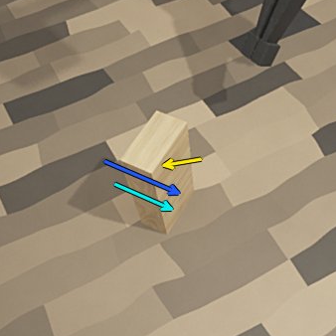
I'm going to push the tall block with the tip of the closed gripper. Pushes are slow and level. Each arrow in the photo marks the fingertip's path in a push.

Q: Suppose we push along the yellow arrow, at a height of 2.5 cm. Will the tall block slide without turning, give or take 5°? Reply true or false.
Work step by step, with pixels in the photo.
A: The push goes from [200, 159] to [164, 165].
In the photo, it goes mostly left.
The center of mass is at [162, 177]. Projected to the push's height, it's at [165, 190].
The push's line passes above the center of mass.
Pushing left, above the center of mass, turns it counterclockwise.
Answer: false
